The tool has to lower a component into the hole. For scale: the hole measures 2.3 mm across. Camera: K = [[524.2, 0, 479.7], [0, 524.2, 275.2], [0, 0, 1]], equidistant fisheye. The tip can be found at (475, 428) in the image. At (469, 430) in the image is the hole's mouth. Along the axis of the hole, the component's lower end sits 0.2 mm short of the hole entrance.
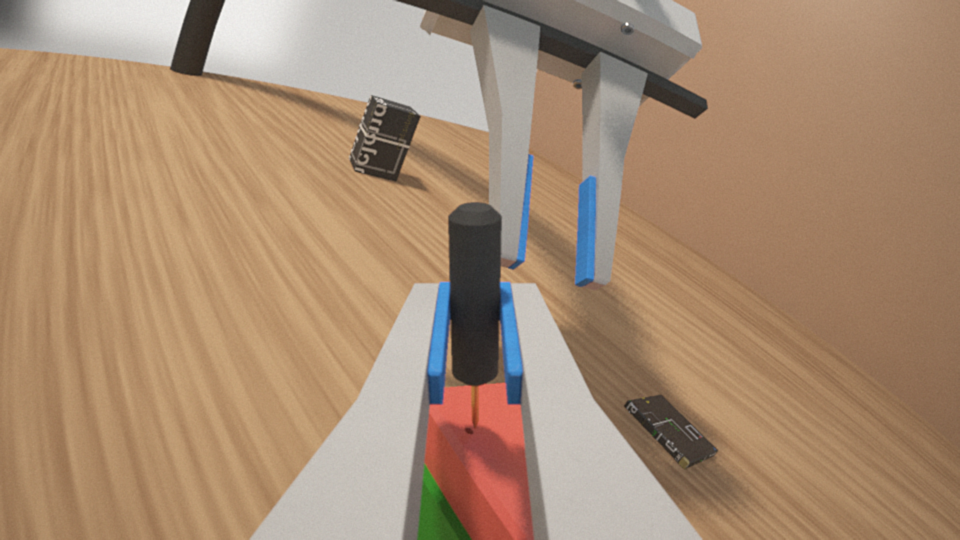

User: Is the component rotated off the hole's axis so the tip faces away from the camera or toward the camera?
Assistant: Away
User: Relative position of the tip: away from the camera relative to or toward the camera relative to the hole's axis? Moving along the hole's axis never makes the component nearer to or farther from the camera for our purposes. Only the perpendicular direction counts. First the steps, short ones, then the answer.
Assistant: Tip at (475, 428), hole at (469, 430)
Gap along the axis ≈ 0.2 mm
Pushed straight in, it lands at (474, 429)
Its miss has a component of 3.7 px away from the camera
Scale that way ≈ 2.47 px/mm
Offset = 3.7 / 2.47 = 1.5 mm
So: Away
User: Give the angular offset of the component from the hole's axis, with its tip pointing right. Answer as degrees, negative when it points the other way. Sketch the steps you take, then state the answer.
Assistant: Tip at (475, 428)
50 mm back along its center line: (475, 237)
If it were straight, that would be at (566, 254)
The difference has a component of 87.2 px left
At about 4.93 px/mm, that's 87.2 / 4.93 = 17.7 mm
Its upper end leans asin(17.7 / 50) = 21° that way, so its tip points right
So: +21
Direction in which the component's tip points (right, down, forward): [0.00, 0.91, 0.42]
